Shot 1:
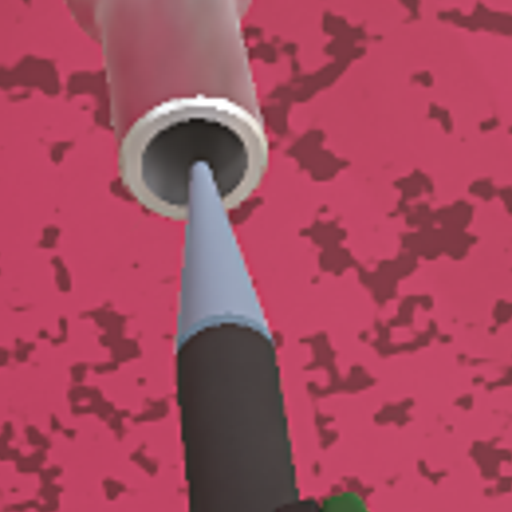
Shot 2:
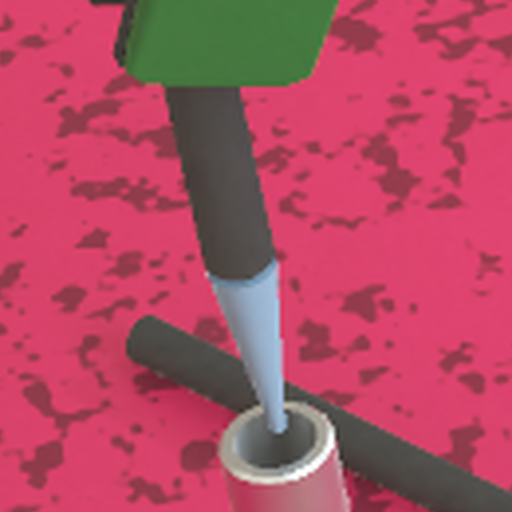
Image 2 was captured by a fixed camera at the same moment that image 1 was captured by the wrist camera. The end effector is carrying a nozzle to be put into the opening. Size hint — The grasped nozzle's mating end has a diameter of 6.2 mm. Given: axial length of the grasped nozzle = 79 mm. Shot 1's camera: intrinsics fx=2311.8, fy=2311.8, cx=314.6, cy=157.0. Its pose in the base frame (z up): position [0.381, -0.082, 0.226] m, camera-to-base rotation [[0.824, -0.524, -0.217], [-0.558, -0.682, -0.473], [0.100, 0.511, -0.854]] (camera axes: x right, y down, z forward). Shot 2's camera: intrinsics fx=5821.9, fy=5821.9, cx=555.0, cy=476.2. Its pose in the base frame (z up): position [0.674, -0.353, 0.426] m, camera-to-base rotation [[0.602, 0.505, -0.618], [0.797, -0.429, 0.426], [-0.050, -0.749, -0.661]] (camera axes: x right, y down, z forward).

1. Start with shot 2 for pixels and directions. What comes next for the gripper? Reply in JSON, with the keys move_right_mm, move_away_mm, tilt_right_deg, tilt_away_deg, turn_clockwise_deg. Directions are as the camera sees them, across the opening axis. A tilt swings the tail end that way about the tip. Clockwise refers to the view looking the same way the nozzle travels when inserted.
{"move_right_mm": -0.4, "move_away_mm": 0.3, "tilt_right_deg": 1, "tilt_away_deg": -2, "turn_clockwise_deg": 0}

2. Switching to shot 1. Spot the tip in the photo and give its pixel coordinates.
(200, 169)

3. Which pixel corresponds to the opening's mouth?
(194, 163)

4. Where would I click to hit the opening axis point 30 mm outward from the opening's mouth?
(248, 456)

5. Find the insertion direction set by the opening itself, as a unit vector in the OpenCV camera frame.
[-0.15, -0.57, 0.81]

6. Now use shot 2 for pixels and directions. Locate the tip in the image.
(278, 428)

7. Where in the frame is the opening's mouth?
(275, 439)

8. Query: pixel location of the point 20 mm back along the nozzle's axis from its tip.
(239, 258)

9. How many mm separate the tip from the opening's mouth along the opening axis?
1.4 mm

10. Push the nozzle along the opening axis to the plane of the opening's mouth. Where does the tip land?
(280, 440)

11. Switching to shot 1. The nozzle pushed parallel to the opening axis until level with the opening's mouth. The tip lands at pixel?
(197, 157)
